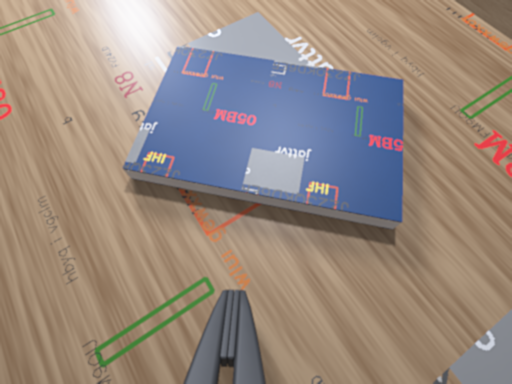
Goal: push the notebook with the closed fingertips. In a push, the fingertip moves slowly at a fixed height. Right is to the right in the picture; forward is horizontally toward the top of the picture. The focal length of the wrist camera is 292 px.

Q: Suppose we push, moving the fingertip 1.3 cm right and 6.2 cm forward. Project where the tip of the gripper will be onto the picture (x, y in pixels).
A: (262, 166)

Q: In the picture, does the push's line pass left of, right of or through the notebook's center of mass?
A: Through it

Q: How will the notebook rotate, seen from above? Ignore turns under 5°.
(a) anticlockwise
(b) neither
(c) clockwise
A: b
